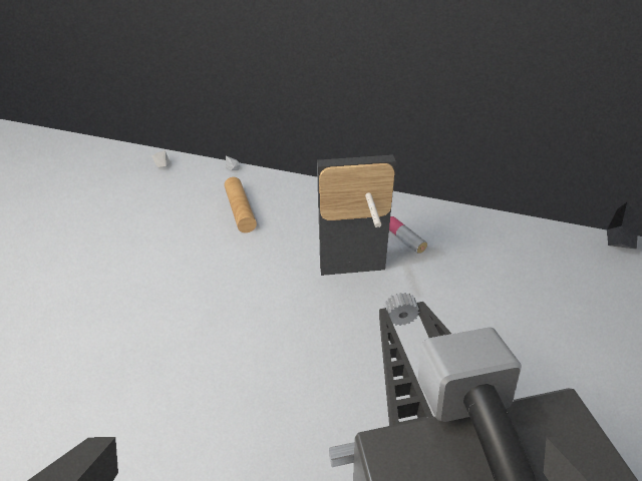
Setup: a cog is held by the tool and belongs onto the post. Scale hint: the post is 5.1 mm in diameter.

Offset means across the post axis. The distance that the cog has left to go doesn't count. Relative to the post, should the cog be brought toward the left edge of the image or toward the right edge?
It should be brought toward the right edge.
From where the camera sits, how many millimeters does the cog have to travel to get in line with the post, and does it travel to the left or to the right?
2.2 mm, to the right
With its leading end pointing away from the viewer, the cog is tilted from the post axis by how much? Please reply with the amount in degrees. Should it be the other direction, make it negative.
0
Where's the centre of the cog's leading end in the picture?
(399, 303)
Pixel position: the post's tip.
(378, 225)
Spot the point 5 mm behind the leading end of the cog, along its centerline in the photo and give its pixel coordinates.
(401, 309)
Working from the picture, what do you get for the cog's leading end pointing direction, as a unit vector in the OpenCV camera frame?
[-0.11, -0.64, 0.76]
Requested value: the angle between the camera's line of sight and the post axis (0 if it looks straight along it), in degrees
40°
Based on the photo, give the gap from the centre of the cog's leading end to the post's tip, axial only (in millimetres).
79.6 mm
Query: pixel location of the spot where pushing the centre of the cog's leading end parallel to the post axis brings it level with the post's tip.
(374, 223)
